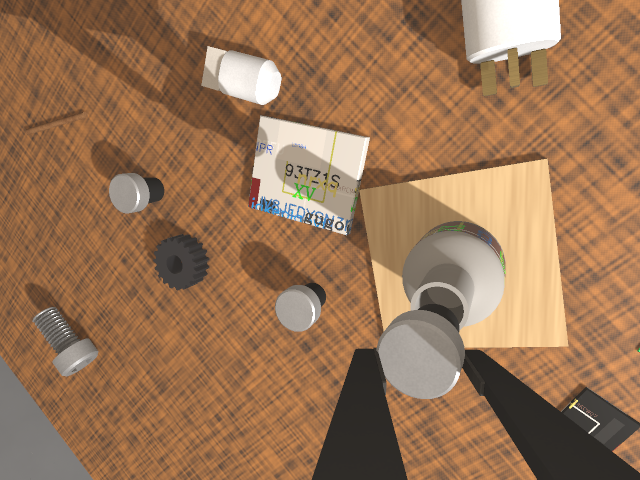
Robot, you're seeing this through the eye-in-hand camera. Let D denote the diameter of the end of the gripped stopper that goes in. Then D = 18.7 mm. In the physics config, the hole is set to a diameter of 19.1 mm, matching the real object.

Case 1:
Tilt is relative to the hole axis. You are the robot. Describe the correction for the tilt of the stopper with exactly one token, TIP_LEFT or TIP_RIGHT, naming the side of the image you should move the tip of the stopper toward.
TIP_LEFT

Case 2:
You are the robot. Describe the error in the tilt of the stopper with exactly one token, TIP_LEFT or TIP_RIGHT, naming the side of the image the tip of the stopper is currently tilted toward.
TIP_RIGHT

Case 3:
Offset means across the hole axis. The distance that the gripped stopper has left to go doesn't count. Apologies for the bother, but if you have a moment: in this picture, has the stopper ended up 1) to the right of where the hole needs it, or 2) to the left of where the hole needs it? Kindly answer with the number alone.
1

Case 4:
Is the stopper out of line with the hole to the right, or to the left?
right

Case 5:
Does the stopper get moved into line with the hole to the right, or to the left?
left
